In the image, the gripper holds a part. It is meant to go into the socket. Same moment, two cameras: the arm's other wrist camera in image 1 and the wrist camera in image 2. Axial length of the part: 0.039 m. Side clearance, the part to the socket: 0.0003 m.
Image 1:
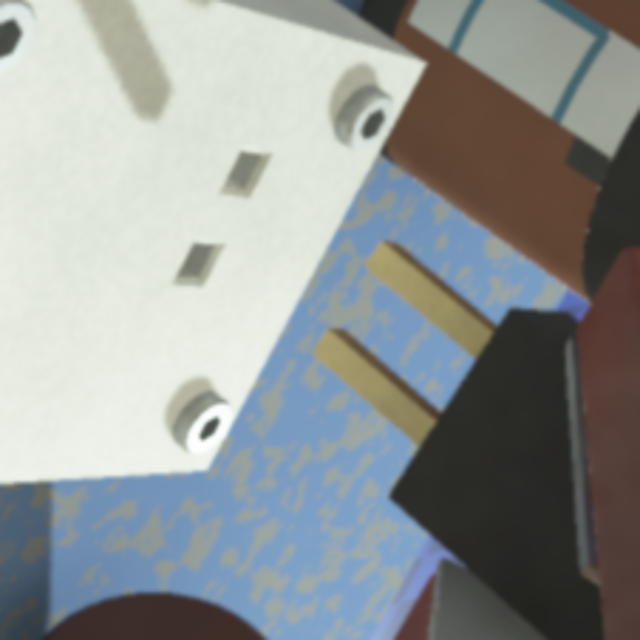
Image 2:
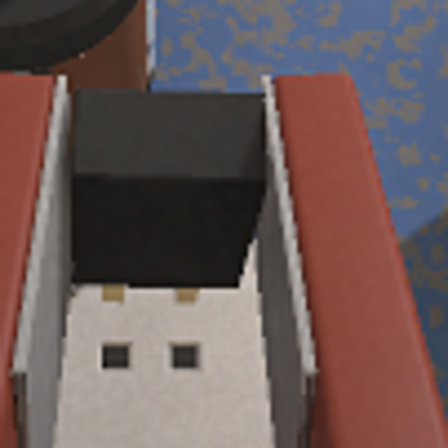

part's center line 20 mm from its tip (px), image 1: (544, 459)
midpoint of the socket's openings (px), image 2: (149, 357)
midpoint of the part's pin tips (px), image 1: (354, 298)
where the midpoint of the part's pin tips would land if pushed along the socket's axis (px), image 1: (253, 222)

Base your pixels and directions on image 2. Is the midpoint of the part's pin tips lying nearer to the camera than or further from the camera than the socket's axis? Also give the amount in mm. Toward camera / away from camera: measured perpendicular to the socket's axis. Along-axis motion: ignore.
further, 4.1 mm

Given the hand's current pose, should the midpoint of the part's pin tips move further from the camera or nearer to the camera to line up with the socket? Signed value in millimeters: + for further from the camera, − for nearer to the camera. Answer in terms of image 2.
-4.1
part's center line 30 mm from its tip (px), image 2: (164, 178)
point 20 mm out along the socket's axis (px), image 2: (148, 298)
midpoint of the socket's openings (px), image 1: (222, 218)
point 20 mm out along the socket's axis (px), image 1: (413, 362)
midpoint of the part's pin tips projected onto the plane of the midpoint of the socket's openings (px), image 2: (150, 326)
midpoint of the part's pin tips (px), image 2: (149, 293)
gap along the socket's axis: 11.0 mm
